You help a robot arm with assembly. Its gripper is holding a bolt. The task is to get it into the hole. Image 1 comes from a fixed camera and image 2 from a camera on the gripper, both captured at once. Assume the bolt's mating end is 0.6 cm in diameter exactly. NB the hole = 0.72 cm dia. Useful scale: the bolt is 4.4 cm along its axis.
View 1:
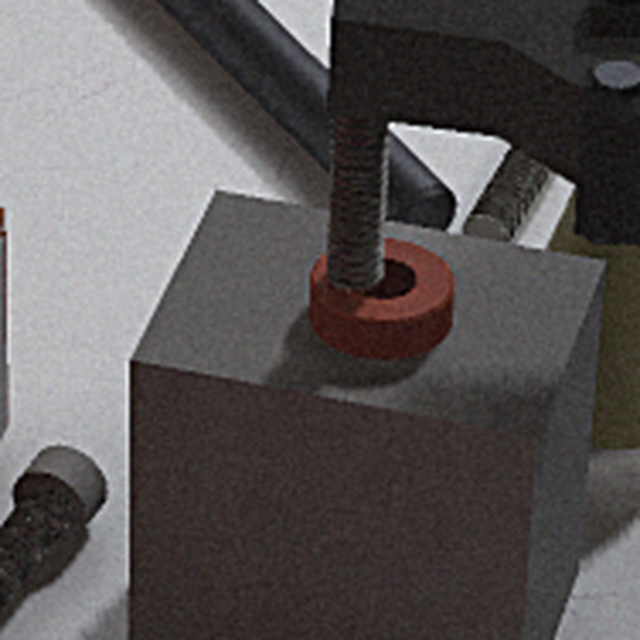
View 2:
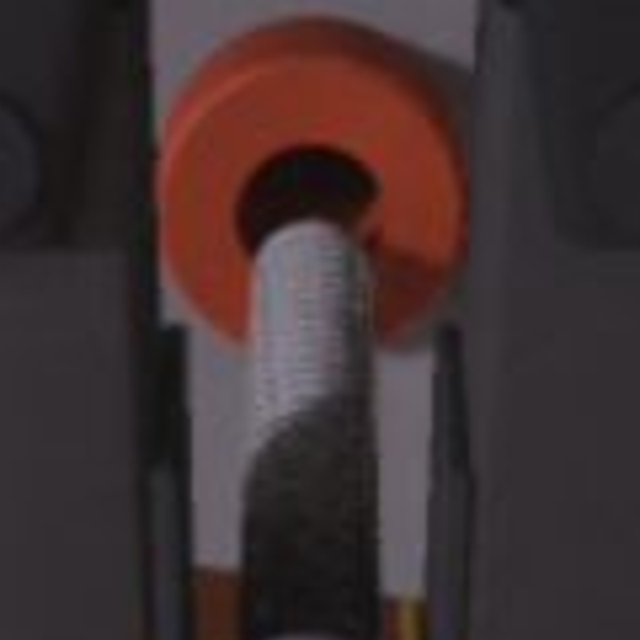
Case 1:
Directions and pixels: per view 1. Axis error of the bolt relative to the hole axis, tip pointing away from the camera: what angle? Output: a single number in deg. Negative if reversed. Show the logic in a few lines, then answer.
If it were straight, the bolt would be seen about 54° from end-on
It's seen about 54° from end-on
Its tail end leans 54 - 54 = 0°
Answer: 0
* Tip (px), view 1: (354, 275)
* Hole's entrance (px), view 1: (382, 278)
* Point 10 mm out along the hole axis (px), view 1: (386, 199)
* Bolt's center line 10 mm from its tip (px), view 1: (357, 196)
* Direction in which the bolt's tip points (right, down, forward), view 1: [-0.02, 0.77, 0.64]
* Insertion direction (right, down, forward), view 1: [-0.02, 0.77, 0.64]
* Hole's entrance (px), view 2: (310, 217)
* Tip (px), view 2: (311, 277)
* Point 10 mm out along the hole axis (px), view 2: (309, 317)
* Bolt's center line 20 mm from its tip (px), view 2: (310, 492)
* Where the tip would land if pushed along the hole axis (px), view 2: (311, 276)
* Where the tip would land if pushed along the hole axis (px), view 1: (354, 276)
